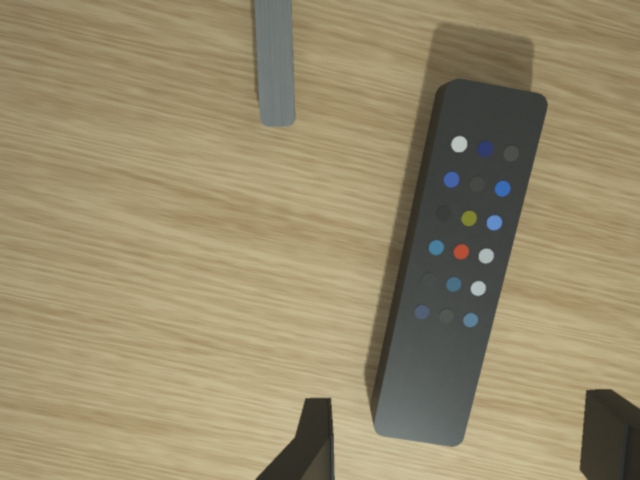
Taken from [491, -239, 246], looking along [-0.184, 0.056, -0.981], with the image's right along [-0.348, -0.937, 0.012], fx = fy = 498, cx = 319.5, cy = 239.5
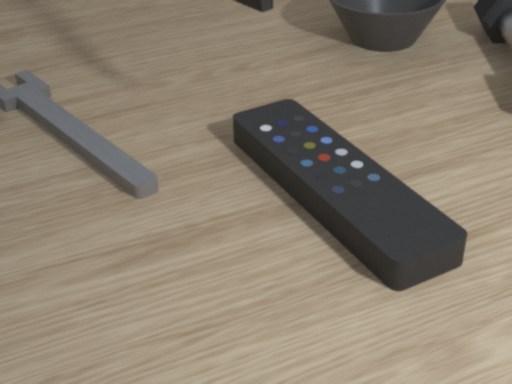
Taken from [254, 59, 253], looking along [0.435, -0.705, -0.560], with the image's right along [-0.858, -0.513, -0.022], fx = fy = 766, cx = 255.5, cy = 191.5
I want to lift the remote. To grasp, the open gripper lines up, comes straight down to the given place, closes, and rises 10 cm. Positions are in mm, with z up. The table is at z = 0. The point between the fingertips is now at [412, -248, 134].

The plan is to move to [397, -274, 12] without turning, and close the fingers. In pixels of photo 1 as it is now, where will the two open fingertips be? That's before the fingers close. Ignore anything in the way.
[384, 301] and [510, 298]

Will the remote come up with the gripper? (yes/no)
yes

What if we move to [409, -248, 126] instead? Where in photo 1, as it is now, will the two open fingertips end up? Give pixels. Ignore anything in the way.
[335, 431] and [569, 424]

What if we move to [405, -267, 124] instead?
[406, 414] and [636, 407]

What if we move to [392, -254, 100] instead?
[368, 424] and [560, 418]

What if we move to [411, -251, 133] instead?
[345, 436] and [594, 428]

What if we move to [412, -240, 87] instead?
[305, 364] and [486, 358]

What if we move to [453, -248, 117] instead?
[277, 271] and [510, 265]
